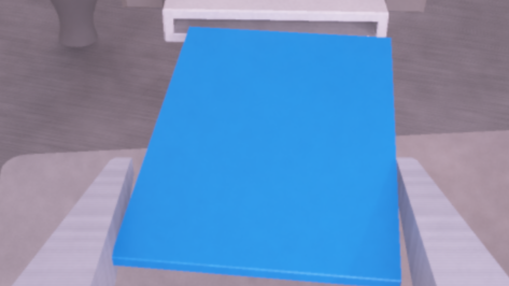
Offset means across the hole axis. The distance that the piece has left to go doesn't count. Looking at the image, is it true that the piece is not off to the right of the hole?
No

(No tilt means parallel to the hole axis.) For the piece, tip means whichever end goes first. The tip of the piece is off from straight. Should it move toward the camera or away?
away

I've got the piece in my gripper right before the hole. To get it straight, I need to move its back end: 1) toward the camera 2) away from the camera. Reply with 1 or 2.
1

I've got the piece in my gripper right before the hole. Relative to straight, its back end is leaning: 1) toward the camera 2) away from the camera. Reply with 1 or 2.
2

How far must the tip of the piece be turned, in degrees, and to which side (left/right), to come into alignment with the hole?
6 degrees, left
